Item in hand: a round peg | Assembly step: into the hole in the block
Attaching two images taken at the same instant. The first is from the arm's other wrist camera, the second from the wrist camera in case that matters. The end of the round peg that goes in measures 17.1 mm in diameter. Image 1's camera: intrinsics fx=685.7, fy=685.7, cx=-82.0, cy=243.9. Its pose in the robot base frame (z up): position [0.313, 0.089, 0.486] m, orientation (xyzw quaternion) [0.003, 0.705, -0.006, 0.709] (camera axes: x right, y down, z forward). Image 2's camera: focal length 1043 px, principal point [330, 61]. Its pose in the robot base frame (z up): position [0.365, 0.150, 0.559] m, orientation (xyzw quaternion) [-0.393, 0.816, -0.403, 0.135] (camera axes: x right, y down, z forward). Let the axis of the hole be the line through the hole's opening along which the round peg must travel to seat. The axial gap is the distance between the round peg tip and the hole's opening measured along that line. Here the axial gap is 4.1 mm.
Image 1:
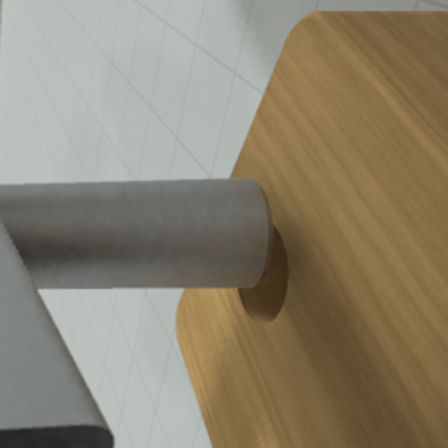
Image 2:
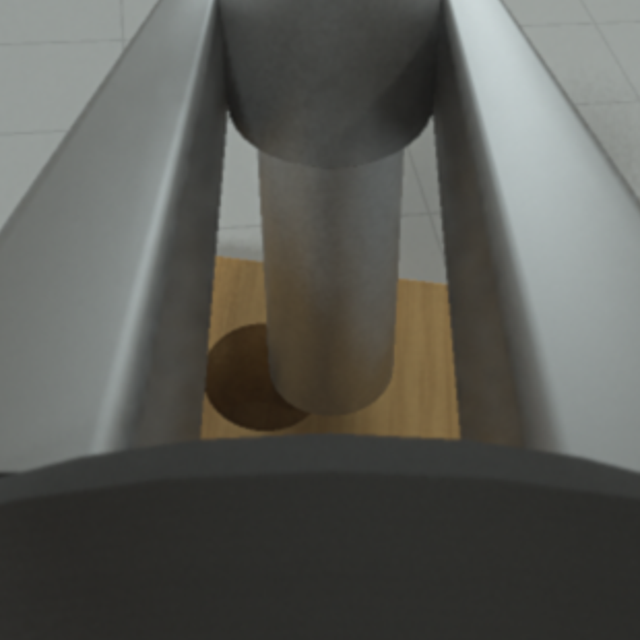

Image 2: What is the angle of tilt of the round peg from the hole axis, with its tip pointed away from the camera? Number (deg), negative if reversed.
-5
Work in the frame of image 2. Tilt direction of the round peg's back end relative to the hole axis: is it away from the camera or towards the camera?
away
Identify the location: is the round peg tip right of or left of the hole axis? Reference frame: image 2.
right
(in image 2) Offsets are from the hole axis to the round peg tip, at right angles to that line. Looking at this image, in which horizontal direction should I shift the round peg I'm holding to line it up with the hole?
To the left.
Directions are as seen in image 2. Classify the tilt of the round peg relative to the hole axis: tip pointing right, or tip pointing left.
right
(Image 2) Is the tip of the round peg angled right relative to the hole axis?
yes
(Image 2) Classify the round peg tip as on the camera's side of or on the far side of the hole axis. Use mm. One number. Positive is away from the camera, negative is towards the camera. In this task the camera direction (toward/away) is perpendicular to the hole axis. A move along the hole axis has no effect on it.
-0.2
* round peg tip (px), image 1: [255, 232]
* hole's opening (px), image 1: [260, 271]
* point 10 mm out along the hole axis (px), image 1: [199, 271]
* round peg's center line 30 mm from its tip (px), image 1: [58, 235]
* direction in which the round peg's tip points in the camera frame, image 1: [0.99, -0.01, -0.14]
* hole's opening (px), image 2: [264, 374]
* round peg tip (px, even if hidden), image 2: [331, 368]
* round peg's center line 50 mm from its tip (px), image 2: [330, 72]
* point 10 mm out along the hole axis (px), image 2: [268, 332]
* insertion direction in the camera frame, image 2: [-0.10, 0.76, 0.64]
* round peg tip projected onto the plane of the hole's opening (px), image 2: [328, 384]
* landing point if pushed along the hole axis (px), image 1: [281, 232]
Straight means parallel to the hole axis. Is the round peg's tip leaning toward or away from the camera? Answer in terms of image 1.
It's leaning toward the camera.
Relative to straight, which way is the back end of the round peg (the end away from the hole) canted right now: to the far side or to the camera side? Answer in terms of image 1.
Far side
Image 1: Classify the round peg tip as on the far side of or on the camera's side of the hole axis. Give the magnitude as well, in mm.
camera's side, 6.7 mm
